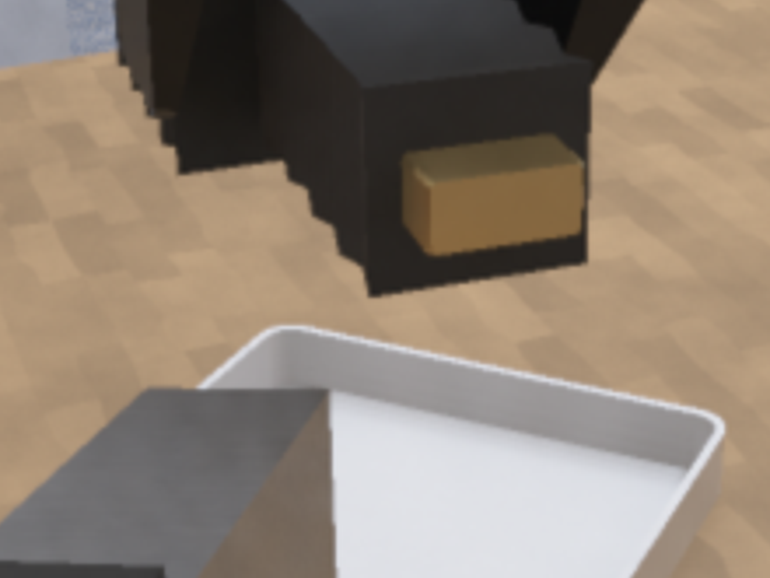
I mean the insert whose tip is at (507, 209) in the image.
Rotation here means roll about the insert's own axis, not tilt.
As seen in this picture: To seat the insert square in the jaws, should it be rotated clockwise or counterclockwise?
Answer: clockwise
